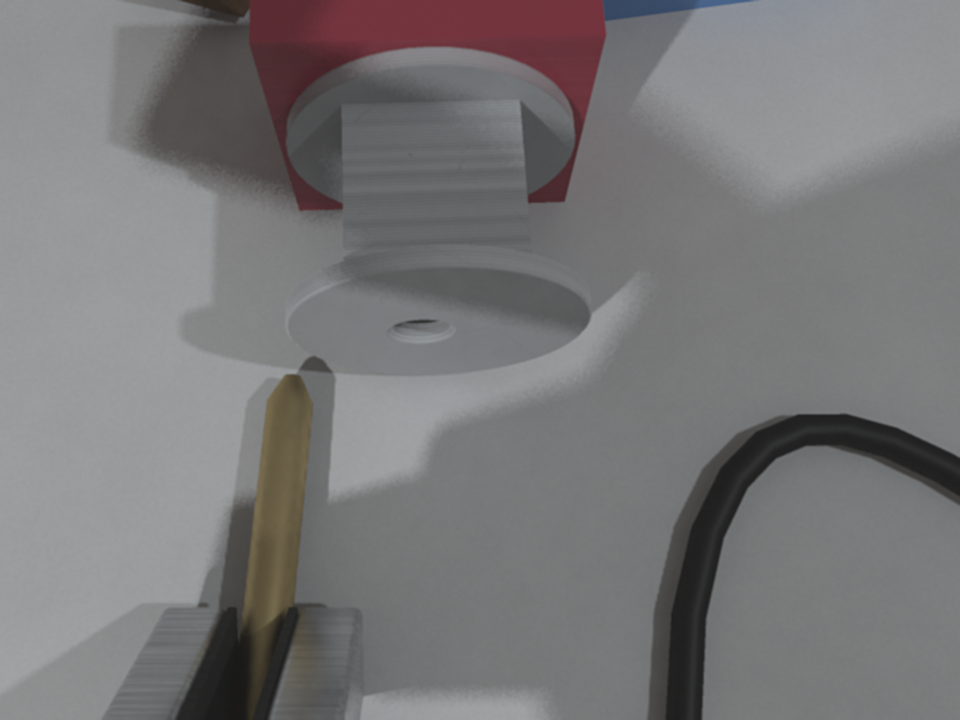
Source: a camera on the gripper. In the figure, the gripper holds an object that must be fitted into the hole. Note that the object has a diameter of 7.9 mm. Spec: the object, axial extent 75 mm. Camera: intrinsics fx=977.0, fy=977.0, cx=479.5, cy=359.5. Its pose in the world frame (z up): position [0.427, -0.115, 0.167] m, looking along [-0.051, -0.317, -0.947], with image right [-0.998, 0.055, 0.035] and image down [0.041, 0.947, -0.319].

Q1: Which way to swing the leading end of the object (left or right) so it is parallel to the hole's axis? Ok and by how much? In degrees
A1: Left, 5.2°

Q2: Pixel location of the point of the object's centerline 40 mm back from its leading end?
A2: (267, 614)

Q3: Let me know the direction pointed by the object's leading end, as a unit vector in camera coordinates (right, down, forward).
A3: [0.03, -0.94, 0.35]

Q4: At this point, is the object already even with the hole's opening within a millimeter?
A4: Yes

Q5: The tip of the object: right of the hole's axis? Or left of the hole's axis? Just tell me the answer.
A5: Left

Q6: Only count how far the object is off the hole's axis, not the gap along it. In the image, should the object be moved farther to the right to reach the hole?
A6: Yes

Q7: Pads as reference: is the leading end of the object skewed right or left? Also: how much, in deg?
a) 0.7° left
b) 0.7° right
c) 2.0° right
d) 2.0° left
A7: c

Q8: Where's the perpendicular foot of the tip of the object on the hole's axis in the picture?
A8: (421, 333)

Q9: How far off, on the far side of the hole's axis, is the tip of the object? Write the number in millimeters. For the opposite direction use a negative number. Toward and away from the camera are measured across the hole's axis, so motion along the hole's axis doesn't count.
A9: 20.7

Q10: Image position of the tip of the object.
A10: (292, 376)

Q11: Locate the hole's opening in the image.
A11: (421, 332)

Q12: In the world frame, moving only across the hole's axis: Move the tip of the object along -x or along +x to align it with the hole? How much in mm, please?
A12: -x, 22.6 mm

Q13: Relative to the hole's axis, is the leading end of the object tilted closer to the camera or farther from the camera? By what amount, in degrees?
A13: Farther, 1.5°

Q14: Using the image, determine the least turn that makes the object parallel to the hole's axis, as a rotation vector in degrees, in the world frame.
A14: [-2, 0, 5]

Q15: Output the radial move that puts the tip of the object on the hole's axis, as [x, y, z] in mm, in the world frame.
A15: [-22.6, 0.0, 18.9]

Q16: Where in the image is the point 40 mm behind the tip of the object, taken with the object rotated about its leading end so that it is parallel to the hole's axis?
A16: (291, 615)

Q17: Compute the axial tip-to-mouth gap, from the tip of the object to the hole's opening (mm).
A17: 0.3 mm

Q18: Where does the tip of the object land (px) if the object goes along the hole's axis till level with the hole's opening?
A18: (292, 375)
